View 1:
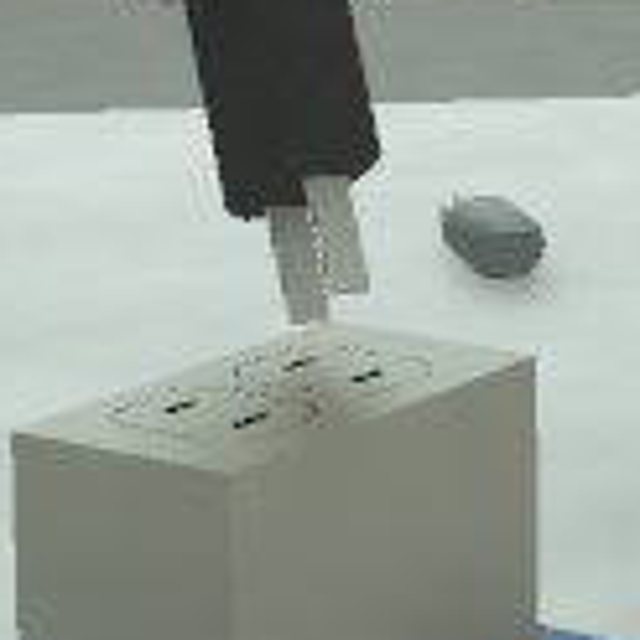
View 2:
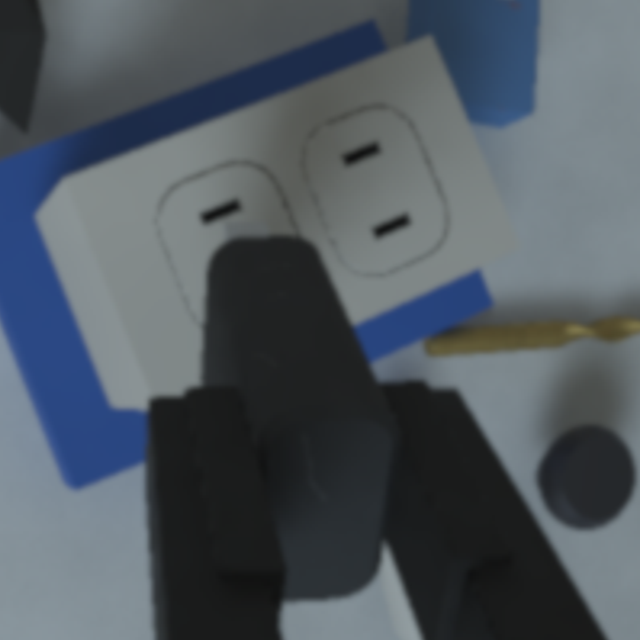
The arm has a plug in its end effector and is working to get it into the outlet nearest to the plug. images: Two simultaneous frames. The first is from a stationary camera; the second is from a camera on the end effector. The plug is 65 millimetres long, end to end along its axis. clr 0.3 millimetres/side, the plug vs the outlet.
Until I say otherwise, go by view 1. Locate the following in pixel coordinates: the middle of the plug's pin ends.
[329, 308]
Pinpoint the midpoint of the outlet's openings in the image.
[333, 370]
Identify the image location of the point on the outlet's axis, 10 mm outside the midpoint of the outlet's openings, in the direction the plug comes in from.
[332, 302]
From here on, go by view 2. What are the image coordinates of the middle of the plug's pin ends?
[241, 264]
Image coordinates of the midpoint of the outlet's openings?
[236, 249]
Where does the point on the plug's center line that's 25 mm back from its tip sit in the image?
[267, 343]
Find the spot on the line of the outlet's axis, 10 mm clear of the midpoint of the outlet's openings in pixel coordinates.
[251, 242]
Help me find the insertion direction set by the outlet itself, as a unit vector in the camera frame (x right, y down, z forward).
[-0.10, 0.22, 0.97]
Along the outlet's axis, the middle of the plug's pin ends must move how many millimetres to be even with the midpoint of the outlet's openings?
8 mm
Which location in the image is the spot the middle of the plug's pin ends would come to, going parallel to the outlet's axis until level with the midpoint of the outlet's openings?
[228, 269]
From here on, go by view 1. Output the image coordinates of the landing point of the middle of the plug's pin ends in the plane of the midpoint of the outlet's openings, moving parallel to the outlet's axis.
[331, 363]
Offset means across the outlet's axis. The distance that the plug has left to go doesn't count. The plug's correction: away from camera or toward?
Toward the camera.
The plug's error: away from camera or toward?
Away from the camera.
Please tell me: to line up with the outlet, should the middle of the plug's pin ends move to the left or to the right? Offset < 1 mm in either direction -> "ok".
ok
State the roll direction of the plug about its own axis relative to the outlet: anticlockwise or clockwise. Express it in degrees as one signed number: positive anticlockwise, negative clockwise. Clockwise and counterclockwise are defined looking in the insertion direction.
-20
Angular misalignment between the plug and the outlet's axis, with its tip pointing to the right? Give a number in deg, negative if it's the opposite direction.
10
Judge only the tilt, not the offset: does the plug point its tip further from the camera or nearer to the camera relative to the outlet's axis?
nearer
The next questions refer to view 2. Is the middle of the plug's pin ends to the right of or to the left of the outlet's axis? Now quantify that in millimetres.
1 mm left
